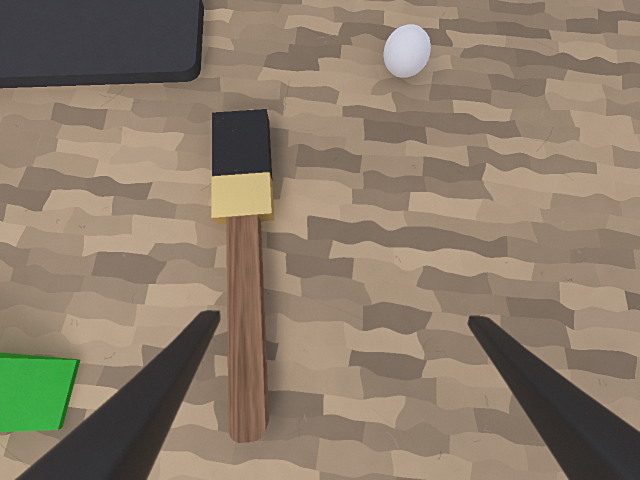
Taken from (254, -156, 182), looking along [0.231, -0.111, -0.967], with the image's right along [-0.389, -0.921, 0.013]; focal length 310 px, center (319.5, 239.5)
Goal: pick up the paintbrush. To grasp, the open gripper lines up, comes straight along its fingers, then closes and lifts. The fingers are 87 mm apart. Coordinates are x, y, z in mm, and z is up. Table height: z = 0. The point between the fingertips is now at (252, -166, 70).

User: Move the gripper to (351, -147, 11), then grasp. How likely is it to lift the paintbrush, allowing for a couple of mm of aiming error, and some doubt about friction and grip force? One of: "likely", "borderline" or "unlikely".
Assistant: borderline
